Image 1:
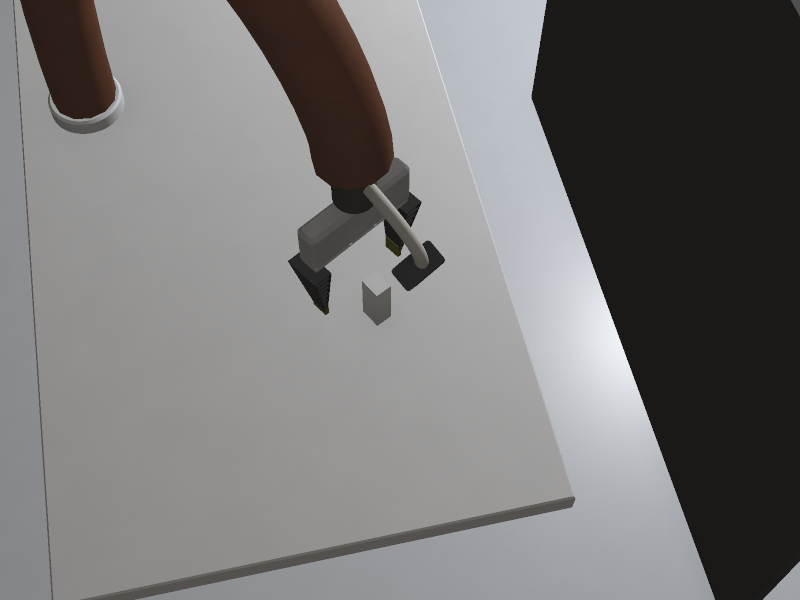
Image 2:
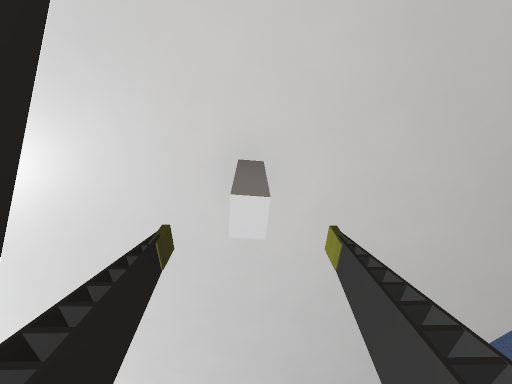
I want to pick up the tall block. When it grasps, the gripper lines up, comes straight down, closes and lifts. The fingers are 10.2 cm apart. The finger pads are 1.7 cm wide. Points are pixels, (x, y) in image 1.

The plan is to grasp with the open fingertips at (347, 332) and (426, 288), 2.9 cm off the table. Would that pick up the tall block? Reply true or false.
true
